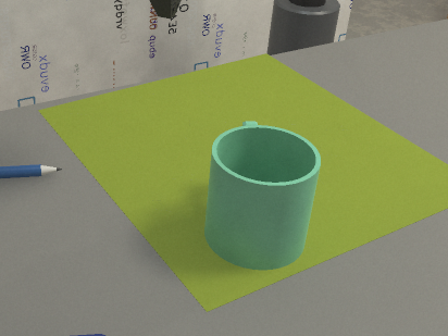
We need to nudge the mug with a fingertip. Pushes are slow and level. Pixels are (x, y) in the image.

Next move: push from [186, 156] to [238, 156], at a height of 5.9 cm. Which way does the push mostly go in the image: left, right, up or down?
right

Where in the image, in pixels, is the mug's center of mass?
[257, 197]

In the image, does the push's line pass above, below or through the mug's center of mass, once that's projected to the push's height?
Above it

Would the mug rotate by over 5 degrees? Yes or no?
Yes
